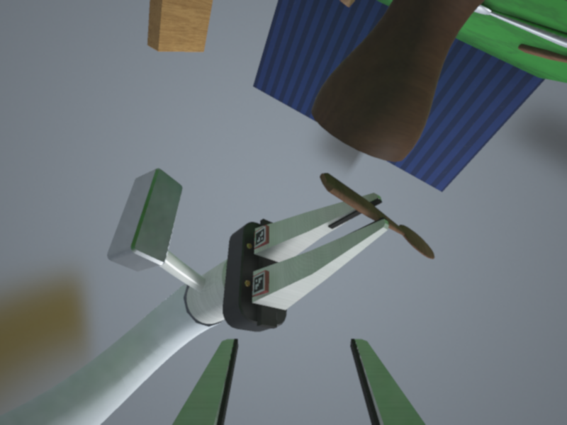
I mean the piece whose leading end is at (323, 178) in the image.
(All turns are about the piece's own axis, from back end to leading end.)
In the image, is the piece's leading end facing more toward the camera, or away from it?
Toward
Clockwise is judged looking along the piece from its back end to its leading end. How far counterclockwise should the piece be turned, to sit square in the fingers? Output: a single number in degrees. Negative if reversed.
15
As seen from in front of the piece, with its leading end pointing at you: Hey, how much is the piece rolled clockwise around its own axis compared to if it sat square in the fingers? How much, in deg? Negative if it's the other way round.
-15
